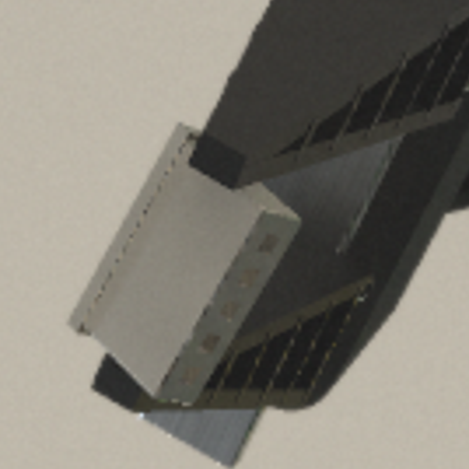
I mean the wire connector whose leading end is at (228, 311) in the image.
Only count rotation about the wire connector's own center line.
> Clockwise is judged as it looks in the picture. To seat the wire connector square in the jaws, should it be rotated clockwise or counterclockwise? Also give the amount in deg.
10° counterclockwise
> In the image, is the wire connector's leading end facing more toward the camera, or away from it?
toward
